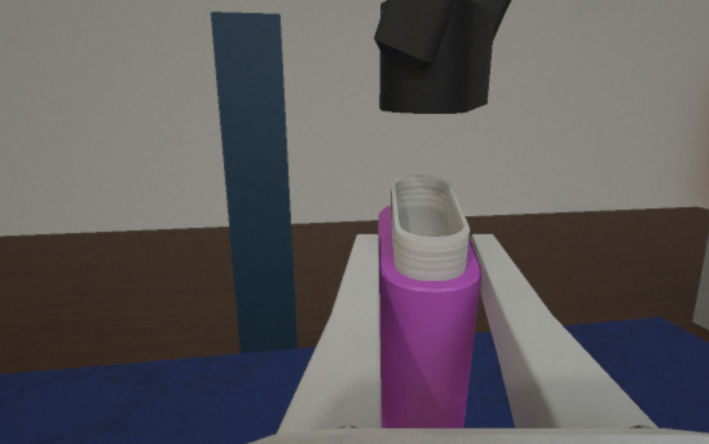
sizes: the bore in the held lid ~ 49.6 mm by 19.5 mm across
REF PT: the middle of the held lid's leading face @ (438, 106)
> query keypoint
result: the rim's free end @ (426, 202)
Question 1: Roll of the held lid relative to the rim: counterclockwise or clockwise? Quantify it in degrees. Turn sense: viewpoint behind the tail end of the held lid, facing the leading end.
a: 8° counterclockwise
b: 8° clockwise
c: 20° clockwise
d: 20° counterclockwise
c
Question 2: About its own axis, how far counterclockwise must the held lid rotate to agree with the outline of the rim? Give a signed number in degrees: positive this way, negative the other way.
+20
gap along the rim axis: 23 mm
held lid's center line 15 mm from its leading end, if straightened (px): (442, 47)
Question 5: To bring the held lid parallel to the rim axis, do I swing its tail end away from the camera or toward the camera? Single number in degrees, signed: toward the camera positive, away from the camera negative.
+7
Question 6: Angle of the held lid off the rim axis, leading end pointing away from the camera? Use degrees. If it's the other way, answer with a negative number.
-7
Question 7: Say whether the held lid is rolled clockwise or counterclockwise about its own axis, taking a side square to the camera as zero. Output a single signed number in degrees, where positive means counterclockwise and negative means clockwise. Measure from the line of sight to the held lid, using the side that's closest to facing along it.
-13
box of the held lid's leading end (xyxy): [379, 101, 486, 114]
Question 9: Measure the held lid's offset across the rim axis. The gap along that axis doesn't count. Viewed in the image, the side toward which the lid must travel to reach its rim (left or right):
Left
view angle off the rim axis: 68°
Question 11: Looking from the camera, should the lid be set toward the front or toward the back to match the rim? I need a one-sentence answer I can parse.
It should be set toward the front.
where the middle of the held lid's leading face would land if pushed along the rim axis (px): (433, 188)
